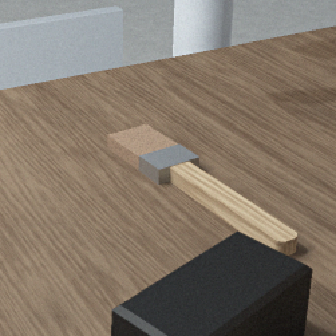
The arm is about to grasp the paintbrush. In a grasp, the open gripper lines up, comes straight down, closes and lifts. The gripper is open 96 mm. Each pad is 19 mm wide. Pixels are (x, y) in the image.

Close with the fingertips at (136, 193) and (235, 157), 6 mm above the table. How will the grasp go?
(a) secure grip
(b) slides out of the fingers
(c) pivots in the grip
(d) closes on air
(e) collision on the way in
a
